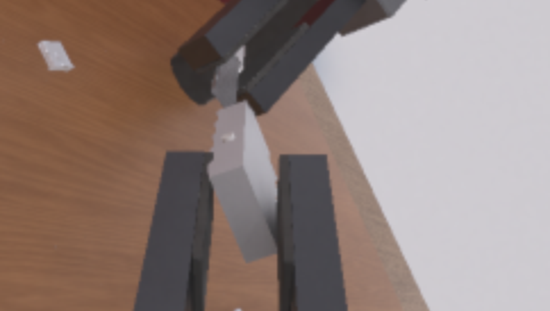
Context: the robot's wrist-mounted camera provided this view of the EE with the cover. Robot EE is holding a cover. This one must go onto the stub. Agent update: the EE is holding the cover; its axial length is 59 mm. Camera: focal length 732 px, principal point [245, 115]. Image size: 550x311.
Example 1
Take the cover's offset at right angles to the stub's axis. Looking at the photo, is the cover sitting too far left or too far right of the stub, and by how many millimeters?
Too far right, 8.9 mm
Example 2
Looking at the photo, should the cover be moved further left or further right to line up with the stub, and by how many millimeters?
Further left, 8.9 mm
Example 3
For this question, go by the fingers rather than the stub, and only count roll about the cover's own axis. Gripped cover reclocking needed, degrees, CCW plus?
-22°
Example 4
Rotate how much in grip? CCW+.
-22°
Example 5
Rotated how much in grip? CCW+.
+22°
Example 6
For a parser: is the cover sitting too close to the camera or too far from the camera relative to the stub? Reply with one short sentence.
It is too far from the camera.
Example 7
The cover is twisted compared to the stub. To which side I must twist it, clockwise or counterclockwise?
Counterclockwise
